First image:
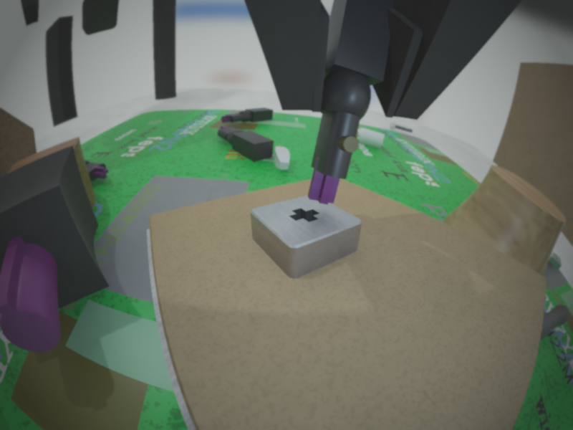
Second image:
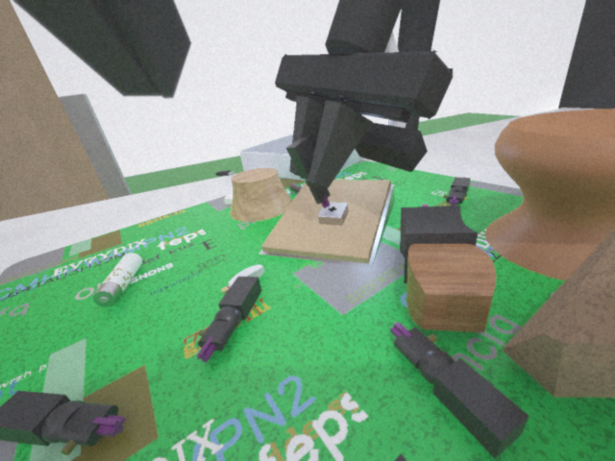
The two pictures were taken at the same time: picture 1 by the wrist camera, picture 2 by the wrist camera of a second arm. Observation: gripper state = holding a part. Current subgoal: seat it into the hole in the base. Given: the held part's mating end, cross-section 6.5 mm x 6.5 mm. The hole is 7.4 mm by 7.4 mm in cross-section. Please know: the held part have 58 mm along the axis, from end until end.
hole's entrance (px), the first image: (304, 214)
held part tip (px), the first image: (320, 200)
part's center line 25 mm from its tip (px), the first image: (342, 102)
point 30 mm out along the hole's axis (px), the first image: (307, 87)
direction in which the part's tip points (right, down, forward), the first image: [-0.20, 0.93, 0.32]
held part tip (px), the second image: (326, 206)
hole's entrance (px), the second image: (332, 209)
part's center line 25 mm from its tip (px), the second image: (315, 180)
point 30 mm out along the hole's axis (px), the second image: (326, 177)
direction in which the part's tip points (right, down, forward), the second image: [0.40, 0.76, 0.51]
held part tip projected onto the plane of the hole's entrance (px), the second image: (327, 208)
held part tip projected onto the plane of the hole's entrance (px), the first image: (319, 210)
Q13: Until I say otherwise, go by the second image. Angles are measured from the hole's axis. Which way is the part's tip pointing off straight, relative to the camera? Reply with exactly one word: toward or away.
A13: toward
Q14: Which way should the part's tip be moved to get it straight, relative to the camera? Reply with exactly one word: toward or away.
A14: away
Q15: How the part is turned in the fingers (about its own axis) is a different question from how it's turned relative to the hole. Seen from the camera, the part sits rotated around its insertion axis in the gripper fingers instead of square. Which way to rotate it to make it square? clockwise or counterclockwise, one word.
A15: clockwise
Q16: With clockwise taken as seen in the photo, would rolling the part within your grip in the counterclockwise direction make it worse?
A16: Yes
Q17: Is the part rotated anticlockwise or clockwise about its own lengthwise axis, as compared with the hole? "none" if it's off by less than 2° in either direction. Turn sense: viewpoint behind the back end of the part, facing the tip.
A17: clockwise
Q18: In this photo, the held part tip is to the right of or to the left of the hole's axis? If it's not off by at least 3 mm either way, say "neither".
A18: left
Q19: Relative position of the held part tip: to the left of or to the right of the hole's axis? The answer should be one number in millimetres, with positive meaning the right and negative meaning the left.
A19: -4.3
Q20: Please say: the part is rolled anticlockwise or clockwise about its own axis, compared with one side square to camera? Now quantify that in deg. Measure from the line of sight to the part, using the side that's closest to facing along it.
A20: Can't tell exactly from this view: probably between 17° anticlockwise and 70° anticlockwise. A closer look or another angle would help.
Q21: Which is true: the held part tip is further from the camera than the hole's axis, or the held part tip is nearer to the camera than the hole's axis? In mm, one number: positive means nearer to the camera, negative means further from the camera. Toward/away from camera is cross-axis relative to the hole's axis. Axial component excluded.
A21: -2.0
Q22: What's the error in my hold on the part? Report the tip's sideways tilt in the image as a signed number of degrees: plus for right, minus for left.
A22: 12°
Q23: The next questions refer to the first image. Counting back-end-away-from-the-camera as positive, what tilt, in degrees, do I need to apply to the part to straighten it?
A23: -8 degrees
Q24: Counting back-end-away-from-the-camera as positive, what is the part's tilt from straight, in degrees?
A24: 8 degrees
